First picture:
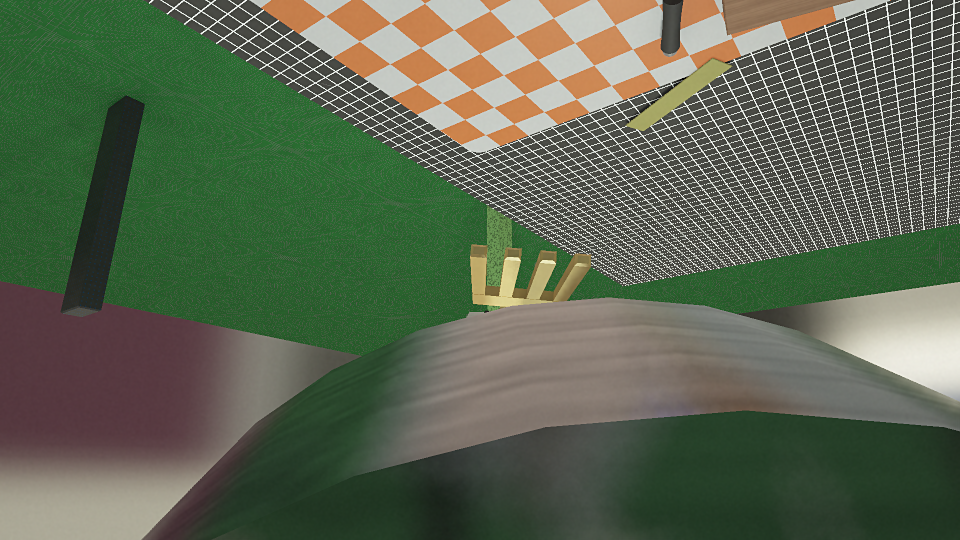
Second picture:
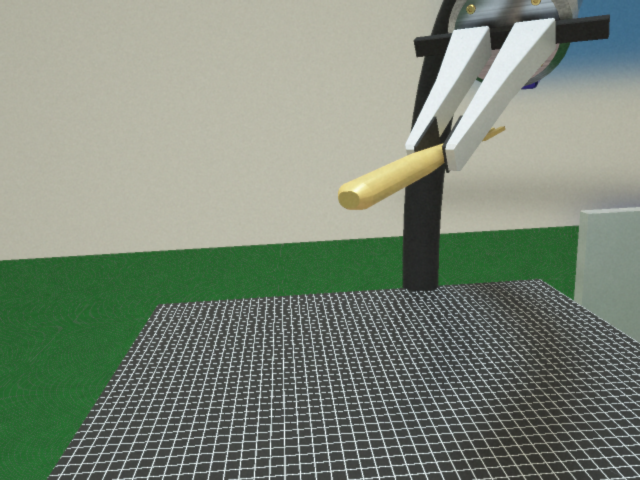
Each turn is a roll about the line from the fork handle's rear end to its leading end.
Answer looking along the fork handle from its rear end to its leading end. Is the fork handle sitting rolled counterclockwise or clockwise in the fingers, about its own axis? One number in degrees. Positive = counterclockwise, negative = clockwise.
-5
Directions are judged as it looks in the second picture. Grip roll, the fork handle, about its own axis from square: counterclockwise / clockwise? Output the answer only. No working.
counterclockwise
